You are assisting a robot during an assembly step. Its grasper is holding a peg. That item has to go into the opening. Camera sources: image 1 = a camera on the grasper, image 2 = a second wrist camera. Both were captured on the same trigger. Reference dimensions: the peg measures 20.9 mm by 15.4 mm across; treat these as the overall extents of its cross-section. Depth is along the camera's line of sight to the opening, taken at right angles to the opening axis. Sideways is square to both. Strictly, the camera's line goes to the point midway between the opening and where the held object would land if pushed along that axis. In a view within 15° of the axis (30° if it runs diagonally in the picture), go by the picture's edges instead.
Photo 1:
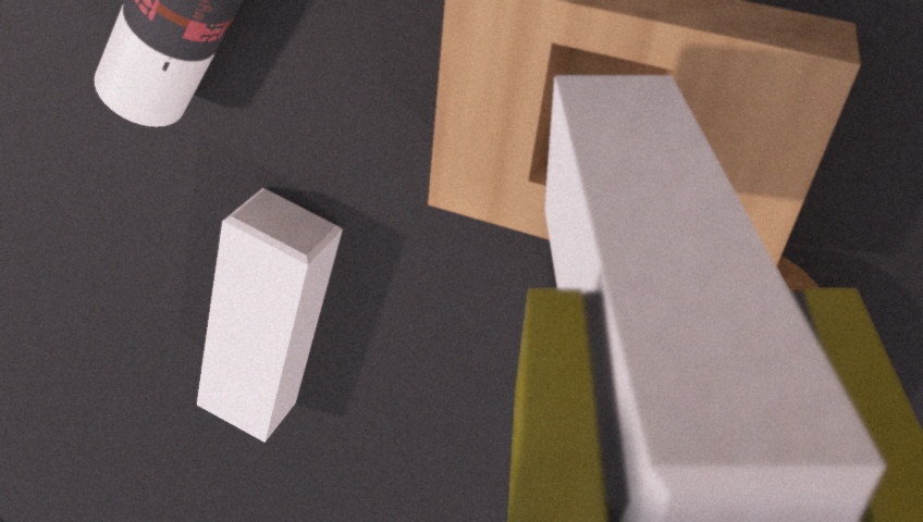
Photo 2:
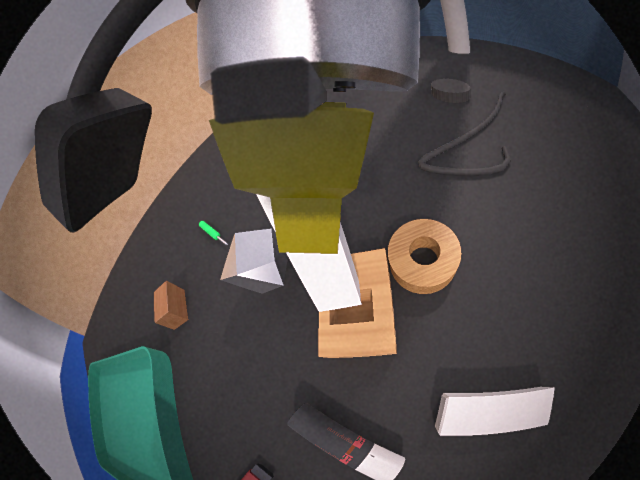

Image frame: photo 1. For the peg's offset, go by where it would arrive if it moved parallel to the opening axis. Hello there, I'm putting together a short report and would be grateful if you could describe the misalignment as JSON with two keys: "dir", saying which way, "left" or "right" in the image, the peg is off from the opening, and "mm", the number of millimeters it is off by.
{"dir": "right", "mm": 2}

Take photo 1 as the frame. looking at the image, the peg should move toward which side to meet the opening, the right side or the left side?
the left side

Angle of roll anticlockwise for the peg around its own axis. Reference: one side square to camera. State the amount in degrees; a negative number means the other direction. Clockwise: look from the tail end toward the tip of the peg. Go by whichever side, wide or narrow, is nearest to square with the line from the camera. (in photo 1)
-21

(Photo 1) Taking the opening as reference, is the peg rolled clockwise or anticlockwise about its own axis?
anticlockwise

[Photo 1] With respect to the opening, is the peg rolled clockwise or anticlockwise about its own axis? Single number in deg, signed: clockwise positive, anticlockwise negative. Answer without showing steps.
-6

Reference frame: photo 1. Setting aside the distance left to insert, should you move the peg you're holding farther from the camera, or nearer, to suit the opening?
Farther

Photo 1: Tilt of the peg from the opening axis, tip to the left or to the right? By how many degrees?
left, 20°

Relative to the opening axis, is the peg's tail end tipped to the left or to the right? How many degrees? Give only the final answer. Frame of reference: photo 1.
right, 20°

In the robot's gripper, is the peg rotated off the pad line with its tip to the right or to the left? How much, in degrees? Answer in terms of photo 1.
0°
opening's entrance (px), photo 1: (595, 130)
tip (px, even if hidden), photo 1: (603, 142)
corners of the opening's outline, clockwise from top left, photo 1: (551, 42), (674, 70), (636, 210), (528, 181)
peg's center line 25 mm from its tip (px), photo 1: (635, 242)
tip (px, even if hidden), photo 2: (340, 297)
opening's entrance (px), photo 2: (350, 306)
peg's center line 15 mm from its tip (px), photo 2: (331, 277)
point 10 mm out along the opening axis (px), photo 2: (346, 301)
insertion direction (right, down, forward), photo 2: [0.34, 0.51, 0.79]
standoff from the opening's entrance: 10 mm
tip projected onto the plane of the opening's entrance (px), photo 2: (345, 302)
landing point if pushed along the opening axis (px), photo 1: (617, 115)
